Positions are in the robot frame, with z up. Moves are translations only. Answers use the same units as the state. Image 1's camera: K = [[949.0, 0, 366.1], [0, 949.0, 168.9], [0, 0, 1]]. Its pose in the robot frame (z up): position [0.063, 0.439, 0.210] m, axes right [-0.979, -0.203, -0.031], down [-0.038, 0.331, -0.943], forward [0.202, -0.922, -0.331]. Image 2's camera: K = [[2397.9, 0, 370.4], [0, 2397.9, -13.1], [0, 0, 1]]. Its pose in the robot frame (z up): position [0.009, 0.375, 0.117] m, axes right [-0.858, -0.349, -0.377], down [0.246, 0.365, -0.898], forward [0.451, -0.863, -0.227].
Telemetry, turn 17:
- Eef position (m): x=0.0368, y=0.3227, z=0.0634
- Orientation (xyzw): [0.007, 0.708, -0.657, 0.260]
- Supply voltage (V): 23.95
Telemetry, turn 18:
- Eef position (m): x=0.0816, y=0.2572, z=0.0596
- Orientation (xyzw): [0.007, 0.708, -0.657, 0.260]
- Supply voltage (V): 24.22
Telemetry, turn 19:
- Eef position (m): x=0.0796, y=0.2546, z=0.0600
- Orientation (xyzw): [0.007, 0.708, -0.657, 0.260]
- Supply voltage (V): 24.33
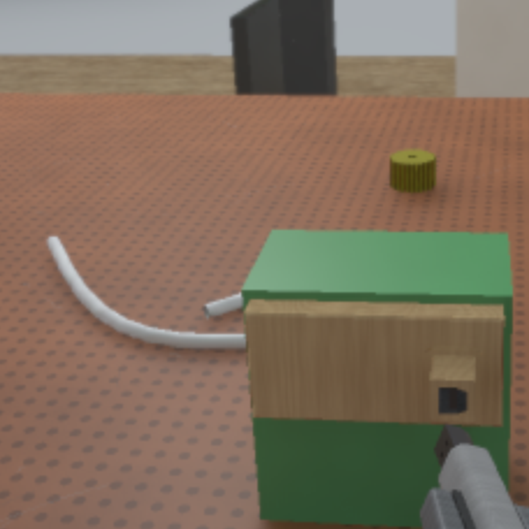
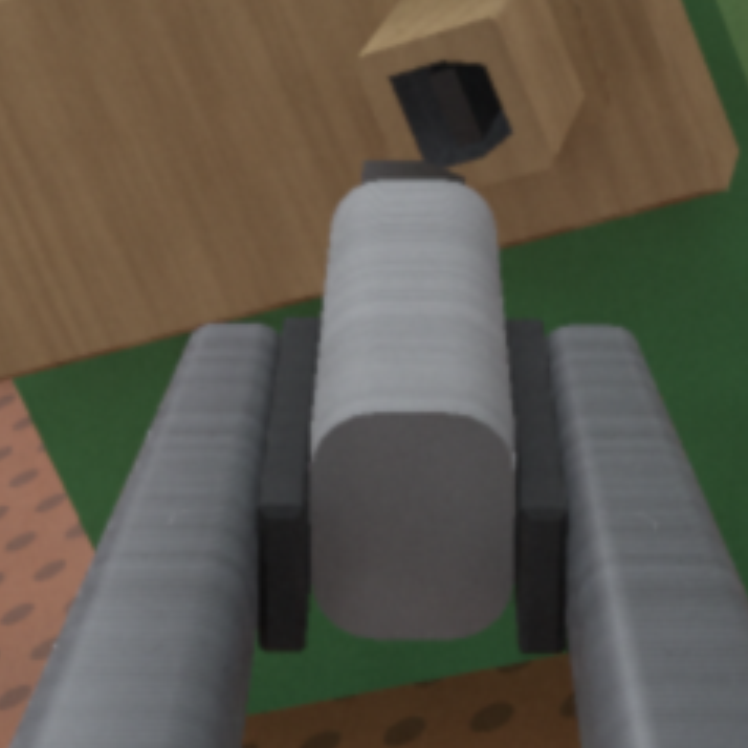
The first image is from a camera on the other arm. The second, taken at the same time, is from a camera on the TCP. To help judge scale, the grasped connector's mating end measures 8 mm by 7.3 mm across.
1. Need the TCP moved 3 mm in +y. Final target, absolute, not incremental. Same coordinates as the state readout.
x=0.0796, y=0.2576, z=0.0600
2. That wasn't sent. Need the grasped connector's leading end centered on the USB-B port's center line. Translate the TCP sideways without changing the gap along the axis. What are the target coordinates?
x=0.0797, y=0.2546, z=0.0616
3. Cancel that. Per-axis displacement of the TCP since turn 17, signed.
x=0.0428, y=-0.0681, z=-0.0034
